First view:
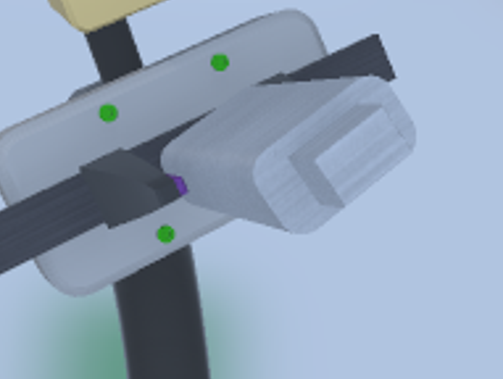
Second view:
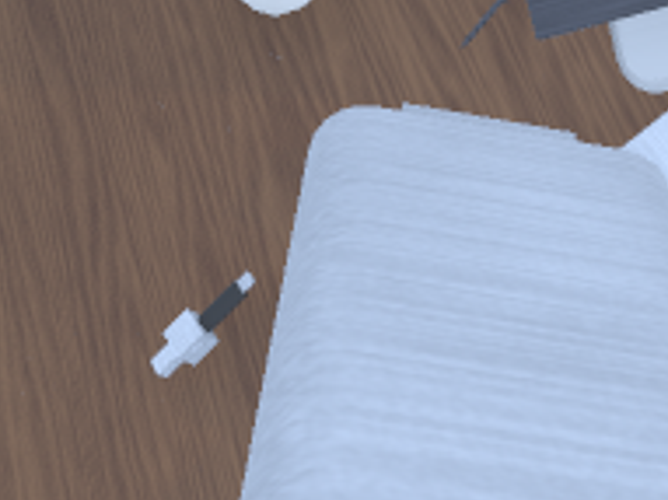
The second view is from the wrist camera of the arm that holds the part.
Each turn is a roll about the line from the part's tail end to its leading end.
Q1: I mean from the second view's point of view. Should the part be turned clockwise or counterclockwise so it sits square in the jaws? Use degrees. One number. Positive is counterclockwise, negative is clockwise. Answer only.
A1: 11
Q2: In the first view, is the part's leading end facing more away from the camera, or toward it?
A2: Toward
